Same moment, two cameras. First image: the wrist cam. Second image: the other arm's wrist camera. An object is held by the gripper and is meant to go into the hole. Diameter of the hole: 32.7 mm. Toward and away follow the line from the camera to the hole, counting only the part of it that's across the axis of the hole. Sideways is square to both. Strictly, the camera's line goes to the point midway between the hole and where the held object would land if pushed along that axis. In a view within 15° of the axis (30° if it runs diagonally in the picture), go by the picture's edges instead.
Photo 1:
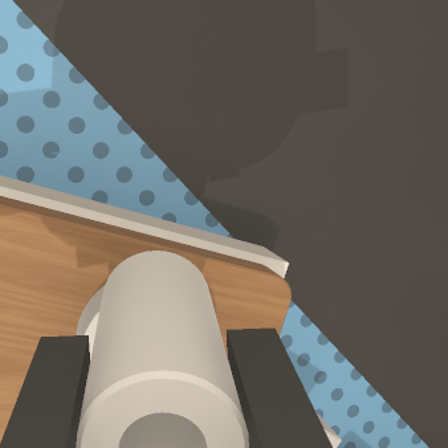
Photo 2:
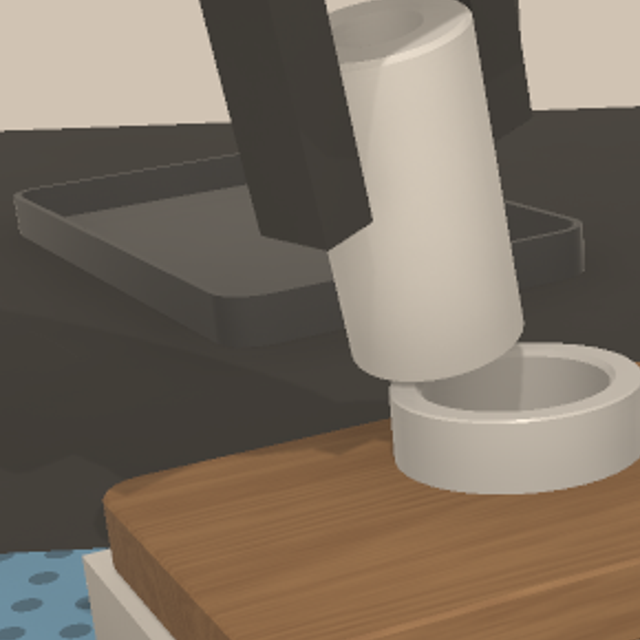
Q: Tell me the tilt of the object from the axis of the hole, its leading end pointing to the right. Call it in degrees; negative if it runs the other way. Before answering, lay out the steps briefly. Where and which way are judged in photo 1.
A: Leading end at (156, 301)
50 mm back along its center line: (161, 425)
If it were straight, that would be at (219, 403)
The difference has a component of 61.8 px to the left
At about 5.26 px/mm, that's 61.8 / 5.26 = 11.7 mm
Its back end leans asin(11.7 / 50) = 14° that way, so its leading end points to the right
Final answer: +14
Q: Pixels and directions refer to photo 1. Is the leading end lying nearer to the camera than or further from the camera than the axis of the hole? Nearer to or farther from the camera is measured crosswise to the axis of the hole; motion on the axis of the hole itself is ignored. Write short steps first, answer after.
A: Photo 1: leading end at (156, 301), hole at (151, 353)
Photo 2: leading end at (437, 335), hole at (515, 379)
Let g be the gap along the axis, d the offset away from photo 1's camera, and s the offset to the right in photo 1
s ≈ 8.5 mm
In photo 1 it looks -12.1 mm out along the axis: 0.52 g + 0.85 d - 0.04 s = -12.1
In photo 2 it looks 8.6 mm out along the axis: 0.95 g - 0.09 d + 0.29 s = 8.6
Solving: g = 4.9 mm, d = -16.8 mm
Final answer: Nearer
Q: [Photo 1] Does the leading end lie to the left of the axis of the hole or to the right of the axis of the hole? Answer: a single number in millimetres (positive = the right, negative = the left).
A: +8.5
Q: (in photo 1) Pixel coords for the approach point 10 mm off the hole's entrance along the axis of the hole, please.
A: (159, 371)
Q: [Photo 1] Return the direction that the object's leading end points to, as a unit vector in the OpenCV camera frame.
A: [0.00, -0.21, 0.98]
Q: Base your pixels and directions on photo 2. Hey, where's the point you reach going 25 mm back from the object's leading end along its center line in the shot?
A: (411, 208)
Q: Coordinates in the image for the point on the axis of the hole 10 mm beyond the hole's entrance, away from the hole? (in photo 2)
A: (512, 323)
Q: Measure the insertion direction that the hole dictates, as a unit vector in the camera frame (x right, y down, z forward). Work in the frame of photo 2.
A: [0.08, 0.92, 0.39]
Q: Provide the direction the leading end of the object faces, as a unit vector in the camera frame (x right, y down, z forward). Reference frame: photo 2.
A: [0.19, 0.80, 0.57]
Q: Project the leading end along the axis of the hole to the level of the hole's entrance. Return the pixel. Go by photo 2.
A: (439, 361)
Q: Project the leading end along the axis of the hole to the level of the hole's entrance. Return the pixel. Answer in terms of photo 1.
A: (152, 294)
